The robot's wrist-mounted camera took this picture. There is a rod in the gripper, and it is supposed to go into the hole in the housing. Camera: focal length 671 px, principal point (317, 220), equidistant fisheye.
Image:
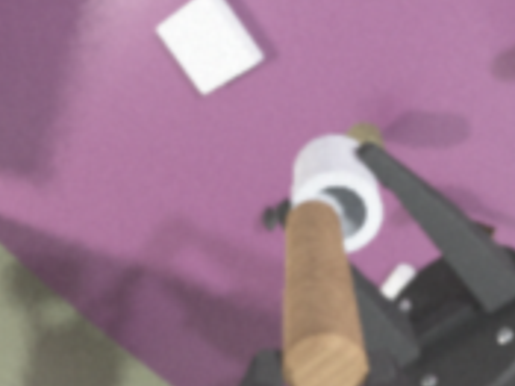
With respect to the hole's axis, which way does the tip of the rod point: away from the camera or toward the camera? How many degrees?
away, 5.9 degrees
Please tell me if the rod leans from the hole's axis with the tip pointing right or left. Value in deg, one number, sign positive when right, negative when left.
-1.9
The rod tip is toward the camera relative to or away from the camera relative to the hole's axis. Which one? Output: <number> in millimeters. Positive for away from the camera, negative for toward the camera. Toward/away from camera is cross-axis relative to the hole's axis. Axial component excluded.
2.2
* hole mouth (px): (336, 213)
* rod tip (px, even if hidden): (313, 222)
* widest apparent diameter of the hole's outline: 63 px
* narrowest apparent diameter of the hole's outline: 56 px
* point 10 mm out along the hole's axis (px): (337, 228)
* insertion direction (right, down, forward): [-0.01, -0.45, 0.89]
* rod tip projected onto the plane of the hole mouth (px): (313, 221)
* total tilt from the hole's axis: 6.2 degrees
